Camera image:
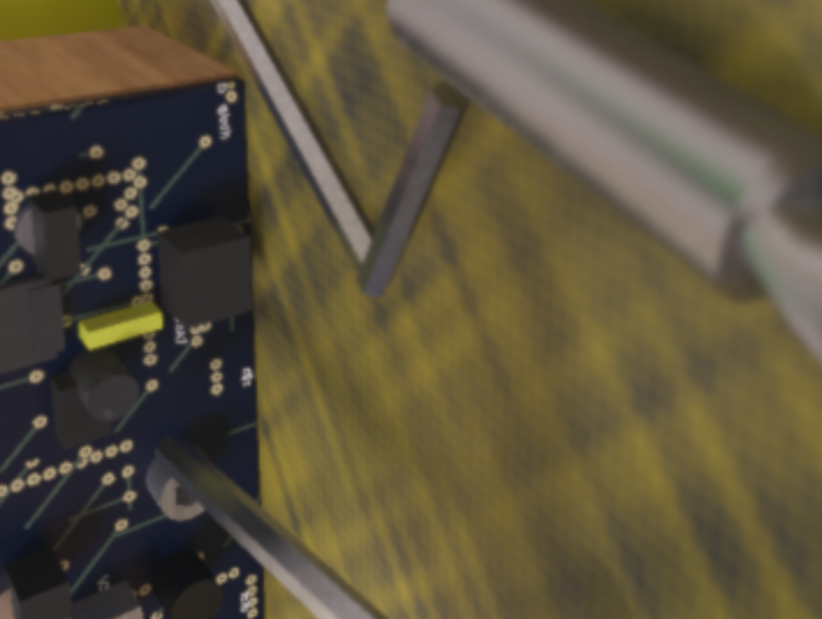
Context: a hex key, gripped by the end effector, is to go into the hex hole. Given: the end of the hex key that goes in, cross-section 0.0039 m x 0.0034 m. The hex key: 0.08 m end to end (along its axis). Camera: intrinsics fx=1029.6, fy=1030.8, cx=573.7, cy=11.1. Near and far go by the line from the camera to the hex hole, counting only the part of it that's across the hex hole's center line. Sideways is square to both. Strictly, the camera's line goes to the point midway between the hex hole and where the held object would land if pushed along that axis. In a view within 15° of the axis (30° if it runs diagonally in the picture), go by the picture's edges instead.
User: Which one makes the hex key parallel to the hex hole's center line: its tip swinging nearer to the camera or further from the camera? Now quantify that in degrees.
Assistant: 2° nearer
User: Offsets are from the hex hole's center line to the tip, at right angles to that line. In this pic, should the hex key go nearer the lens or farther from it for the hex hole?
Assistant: Farther
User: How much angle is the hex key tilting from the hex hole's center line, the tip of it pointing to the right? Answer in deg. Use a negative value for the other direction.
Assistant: -6
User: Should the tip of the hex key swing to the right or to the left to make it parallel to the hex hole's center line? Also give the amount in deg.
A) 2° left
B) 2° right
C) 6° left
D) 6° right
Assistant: D
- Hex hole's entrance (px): (190,491)
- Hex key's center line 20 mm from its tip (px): (243,518)
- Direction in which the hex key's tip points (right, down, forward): [-0.70, -0.08, 0.71]
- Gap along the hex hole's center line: 3.5 mm
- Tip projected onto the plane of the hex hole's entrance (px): (158,436)
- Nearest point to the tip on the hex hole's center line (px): (200,505)
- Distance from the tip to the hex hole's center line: 10.2 mm
